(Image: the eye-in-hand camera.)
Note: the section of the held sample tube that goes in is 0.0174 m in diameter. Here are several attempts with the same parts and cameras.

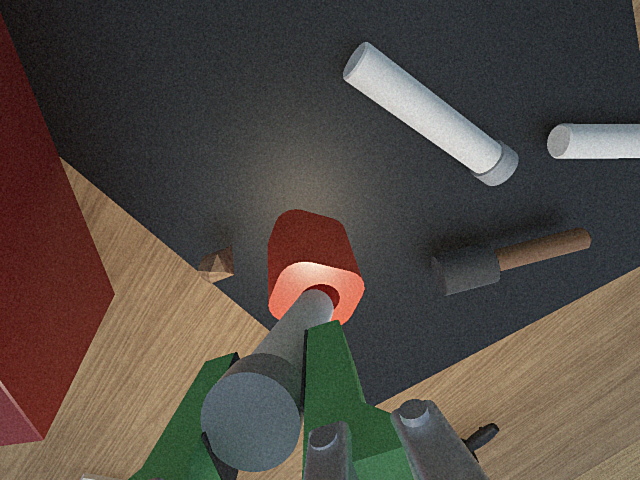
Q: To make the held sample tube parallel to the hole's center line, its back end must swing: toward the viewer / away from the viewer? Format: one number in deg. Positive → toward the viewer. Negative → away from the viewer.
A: -31

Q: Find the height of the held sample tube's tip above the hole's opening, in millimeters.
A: 7.3

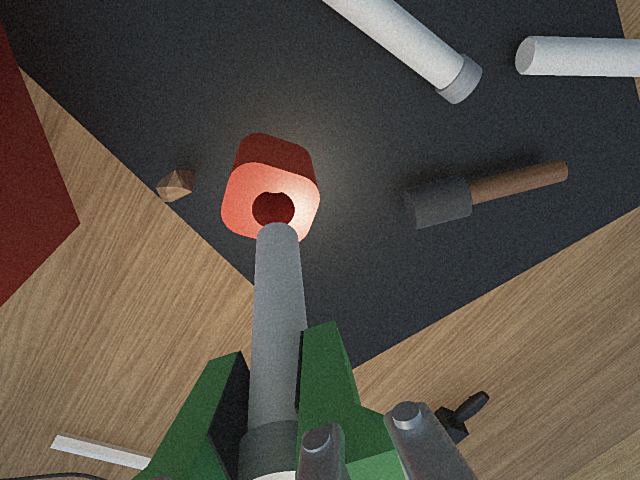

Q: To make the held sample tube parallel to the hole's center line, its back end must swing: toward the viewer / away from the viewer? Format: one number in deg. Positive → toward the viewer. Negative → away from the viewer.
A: 6

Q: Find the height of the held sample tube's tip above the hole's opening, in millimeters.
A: 19.3
